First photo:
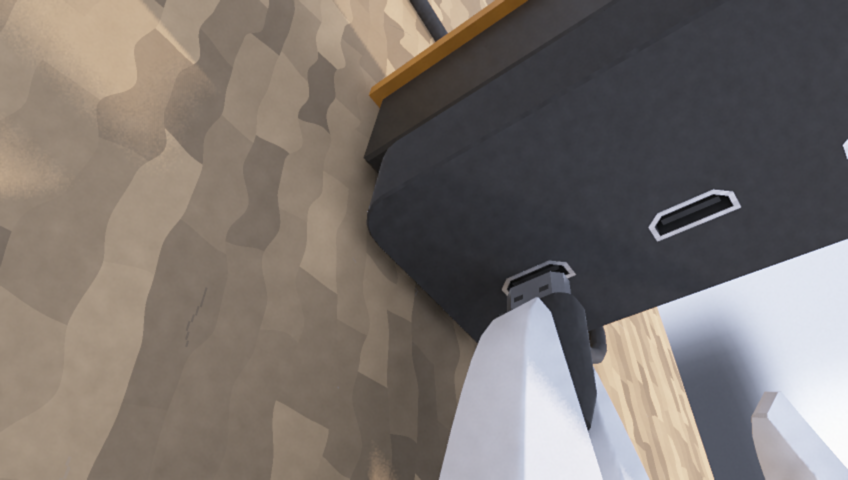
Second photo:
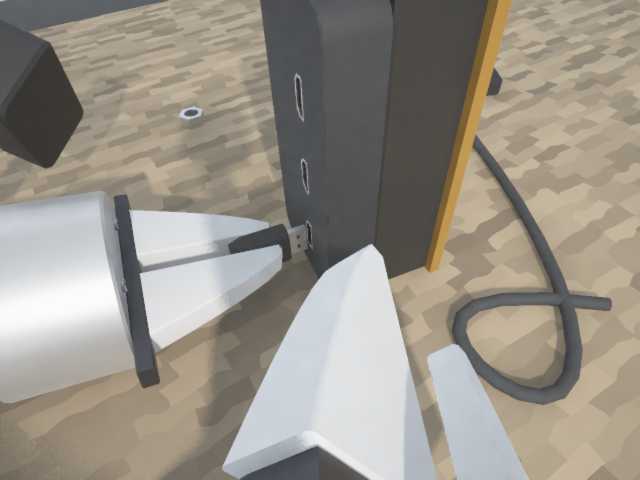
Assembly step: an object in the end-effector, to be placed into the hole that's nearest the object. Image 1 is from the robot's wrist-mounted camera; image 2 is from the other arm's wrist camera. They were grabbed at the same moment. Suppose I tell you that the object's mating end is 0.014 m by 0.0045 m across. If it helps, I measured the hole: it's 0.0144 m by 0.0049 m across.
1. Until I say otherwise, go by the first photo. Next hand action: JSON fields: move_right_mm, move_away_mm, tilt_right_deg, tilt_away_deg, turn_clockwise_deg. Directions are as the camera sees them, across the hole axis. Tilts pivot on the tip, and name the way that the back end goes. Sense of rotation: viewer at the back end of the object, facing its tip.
{"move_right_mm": 0.1, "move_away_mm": 0.0, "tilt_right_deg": 0, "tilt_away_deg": 0, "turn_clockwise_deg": 0}
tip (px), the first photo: (535, 285)
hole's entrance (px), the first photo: (535, 278)
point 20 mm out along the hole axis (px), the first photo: (539, 350)
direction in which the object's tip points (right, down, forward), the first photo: [0.10, -0.66, 0.75]
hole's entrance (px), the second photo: (309, 234)
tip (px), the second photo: (305, 235)
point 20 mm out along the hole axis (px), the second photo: (268, 247)
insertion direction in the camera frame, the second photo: [0.92, -0.31, 0.24]
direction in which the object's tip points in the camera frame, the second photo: [0.92, -0.31, 0.25]
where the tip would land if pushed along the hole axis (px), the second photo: (309, 234)
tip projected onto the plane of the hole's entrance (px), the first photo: (534, 279)
